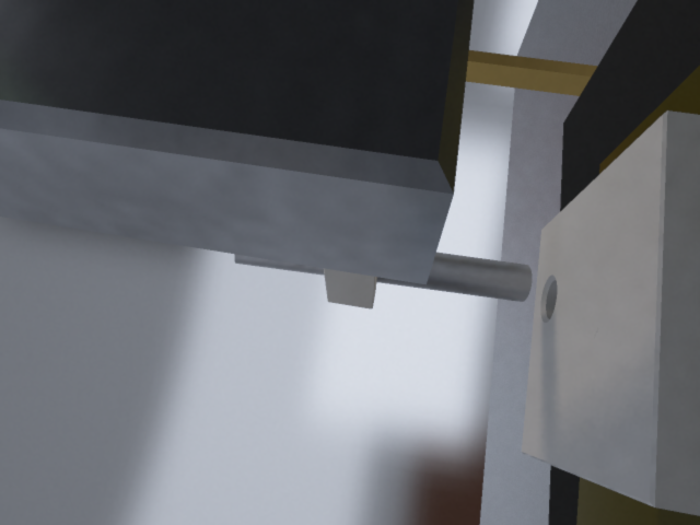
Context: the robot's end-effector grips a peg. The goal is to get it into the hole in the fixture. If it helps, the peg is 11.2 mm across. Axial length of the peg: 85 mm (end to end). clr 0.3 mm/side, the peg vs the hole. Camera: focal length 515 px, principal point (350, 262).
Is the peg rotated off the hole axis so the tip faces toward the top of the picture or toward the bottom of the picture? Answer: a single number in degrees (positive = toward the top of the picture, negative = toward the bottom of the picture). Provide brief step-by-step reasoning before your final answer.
Tip at (523, 283)
20 mm back along its center line: (458, 274)
If it were straight, that would be at (456, 272)
The difference has a component of 1.5 px toward the bottom of the picture
At about 3.34 px/mm, that's 1.5 / 3.34 = 0.4 mm
Its rear end leans asin(0.4 / 20) = 1° that way, so its tip points toward the top of the picture
Answer: +1

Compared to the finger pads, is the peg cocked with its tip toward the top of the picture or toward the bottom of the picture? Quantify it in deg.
up, 5°

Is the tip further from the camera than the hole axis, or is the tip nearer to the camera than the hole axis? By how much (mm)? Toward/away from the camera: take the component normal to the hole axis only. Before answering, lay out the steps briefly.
Tip at (523, 283), hole at (548, 298)
Gap along the axis ≈ 7.2 mm
Pushed straight in, it lands at (548, 287)
Its miss has a component of 2.1 px further from the camera
Scale that way ≈ 1.04 px/mm
Offset = 2.1 / 1.04 = 2.0 mm
Answer: further, 2.0 mm

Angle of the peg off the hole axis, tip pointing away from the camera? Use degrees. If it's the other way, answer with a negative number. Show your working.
If it were straight, the peg would be seen about 76° from end-on
It's seen about 67° from end-on
Its rear end leans 76 - 67 = 9° nearer to the camera, so its tip points further from the camera
Answer: +9
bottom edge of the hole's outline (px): (545, 318)
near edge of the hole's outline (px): (554, 300)
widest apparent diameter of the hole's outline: 40 px
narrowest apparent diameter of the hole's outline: 12 px
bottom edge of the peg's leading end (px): (521, 301)
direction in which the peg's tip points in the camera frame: [0.99, 0.14, 0.07]
